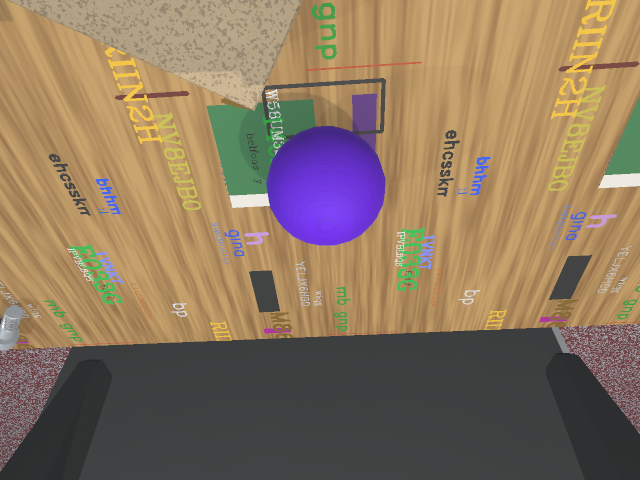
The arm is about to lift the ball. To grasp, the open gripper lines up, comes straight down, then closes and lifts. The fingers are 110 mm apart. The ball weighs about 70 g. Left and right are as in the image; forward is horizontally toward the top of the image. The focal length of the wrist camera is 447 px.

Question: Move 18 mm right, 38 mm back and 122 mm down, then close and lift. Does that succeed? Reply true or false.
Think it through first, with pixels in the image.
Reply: Open fingertips: (248, 191) and (467, 187)
Their height above the table: 35 mm
Way in: clear.
The fingers overlap it by 25 mm from their tips.
Width at the pads: 59 mm
Once gripped, the pads press on it about 10° from head-on.
Weight: about 70 g
Center of mass: (326, 186), 2 mm horizontally from the middle of where it's gripped
The pads can hold that.
Answer: true
